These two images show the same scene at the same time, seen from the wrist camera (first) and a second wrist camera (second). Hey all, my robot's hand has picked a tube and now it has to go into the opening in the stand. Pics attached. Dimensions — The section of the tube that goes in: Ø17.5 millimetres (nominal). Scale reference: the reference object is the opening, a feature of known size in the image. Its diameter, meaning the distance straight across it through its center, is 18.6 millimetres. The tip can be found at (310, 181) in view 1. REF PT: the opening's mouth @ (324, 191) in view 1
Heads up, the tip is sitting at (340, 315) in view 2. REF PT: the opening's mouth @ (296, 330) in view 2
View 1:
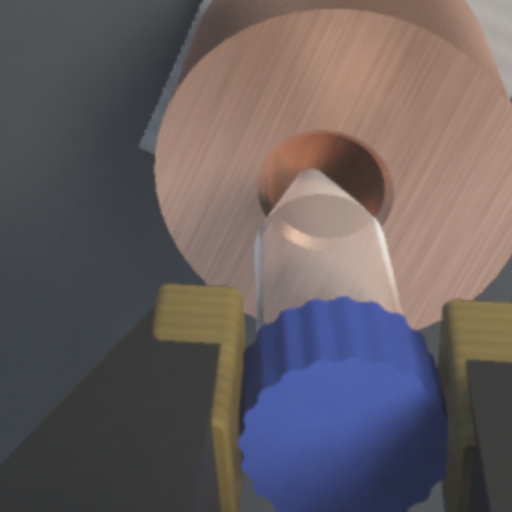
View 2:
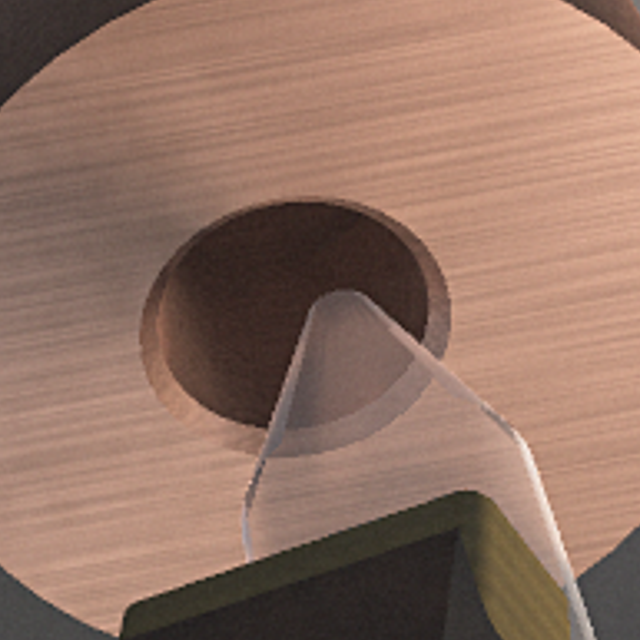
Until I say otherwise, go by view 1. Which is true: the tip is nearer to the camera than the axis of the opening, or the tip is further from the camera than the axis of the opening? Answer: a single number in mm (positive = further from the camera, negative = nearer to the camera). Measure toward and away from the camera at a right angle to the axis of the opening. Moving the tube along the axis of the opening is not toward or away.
-4

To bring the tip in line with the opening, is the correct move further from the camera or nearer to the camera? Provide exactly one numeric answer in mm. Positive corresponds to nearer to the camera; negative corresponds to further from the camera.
-4

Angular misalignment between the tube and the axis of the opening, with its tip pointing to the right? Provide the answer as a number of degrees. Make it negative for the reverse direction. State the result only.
-6

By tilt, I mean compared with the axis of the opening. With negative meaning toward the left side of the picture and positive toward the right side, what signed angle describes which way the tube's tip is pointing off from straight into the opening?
-6°

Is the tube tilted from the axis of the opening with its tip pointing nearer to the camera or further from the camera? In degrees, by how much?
1° nearer

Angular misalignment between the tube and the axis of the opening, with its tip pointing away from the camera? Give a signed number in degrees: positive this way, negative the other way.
-1
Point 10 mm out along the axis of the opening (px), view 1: (323, 231)
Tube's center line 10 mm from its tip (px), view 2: (370, 431)
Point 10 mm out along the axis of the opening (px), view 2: (316, 430)
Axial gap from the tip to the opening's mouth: 4 mm
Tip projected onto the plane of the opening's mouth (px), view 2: (332, 279)
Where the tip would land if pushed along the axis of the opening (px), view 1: (311, 167)

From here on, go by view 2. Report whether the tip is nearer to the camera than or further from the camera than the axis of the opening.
Nearer

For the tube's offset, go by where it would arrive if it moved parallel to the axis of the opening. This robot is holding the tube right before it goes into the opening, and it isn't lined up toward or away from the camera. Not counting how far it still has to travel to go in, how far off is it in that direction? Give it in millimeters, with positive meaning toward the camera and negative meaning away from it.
+3 mm
